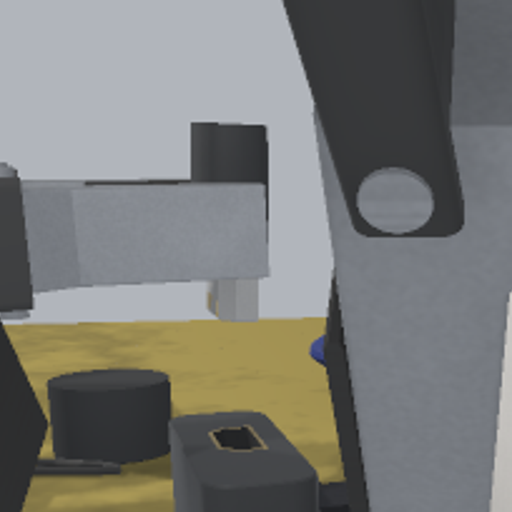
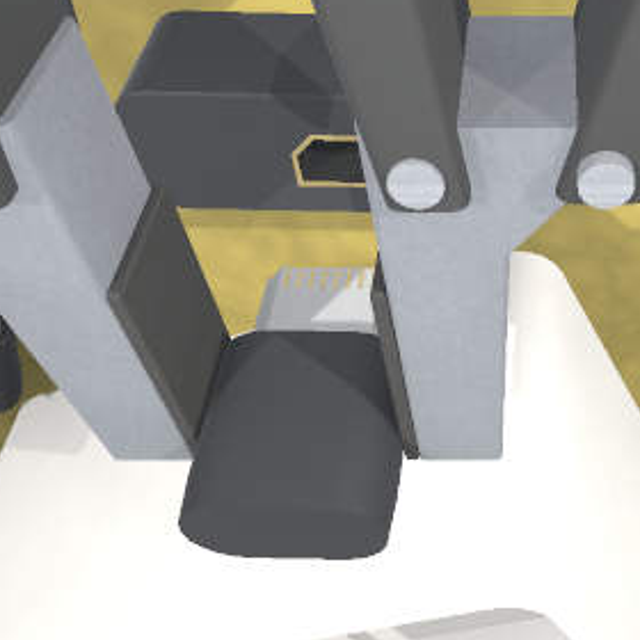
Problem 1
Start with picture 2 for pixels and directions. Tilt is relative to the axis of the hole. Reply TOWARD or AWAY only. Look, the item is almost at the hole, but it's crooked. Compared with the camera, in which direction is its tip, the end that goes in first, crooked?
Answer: TOWARD
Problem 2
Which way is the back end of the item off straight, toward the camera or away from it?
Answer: Away from the camera, by 2°.
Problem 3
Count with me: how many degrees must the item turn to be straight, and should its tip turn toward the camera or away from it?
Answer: 2 degrees, away from the camera.
